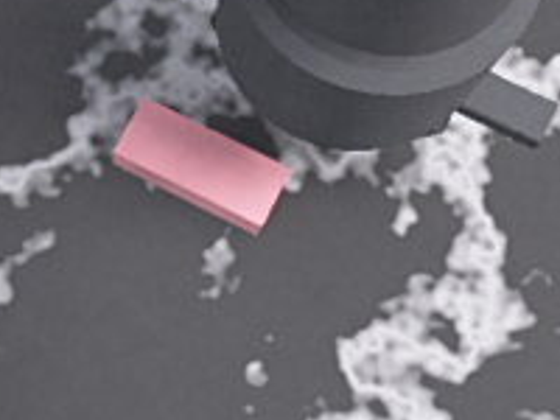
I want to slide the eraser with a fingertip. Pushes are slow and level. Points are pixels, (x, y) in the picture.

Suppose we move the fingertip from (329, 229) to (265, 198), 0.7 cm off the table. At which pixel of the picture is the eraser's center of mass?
(200, 166)

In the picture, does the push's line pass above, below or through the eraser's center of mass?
Through it

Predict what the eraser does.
It slides along with almost no turn.
